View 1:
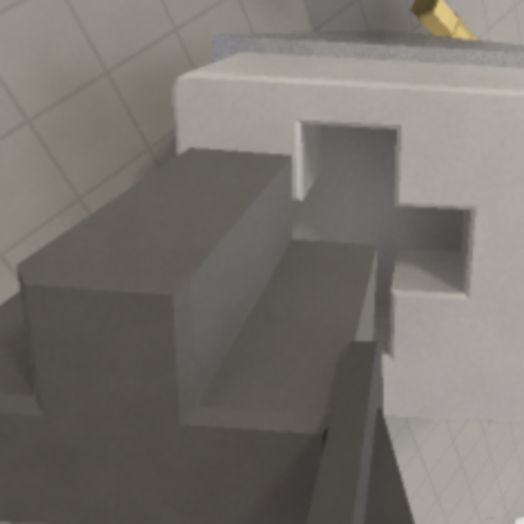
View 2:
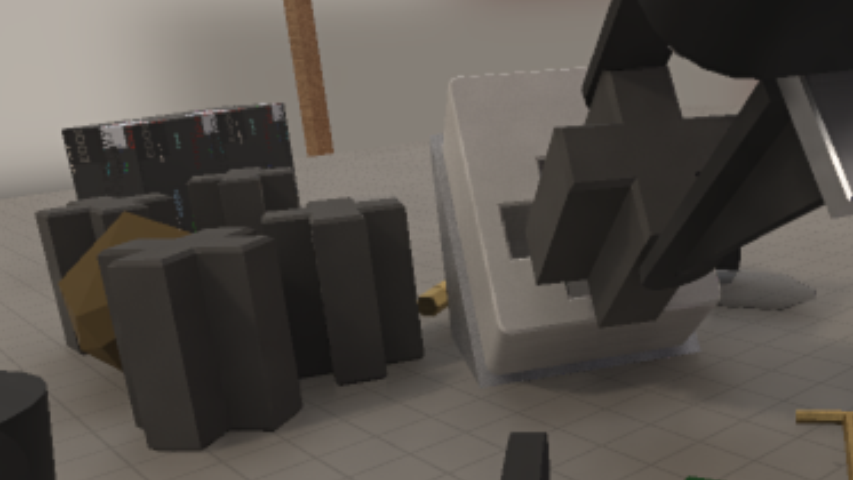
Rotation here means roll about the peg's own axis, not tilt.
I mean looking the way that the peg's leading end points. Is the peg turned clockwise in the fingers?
Yes
